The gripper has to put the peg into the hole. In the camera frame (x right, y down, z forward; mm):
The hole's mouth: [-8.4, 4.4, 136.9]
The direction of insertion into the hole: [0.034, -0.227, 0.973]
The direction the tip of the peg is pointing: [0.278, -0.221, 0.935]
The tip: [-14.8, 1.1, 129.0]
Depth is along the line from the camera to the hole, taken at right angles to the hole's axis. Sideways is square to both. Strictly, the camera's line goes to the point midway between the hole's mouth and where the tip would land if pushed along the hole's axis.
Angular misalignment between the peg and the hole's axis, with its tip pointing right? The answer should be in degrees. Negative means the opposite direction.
13

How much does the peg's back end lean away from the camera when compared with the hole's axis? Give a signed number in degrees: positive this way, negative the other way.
6

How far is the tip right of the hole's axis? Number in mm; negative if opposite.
-7.7

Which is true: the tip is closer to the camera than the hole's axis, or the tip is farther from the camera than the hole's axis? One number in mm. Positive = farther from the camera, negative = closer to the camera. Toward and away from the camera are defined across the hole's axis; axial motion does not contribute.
-1.8
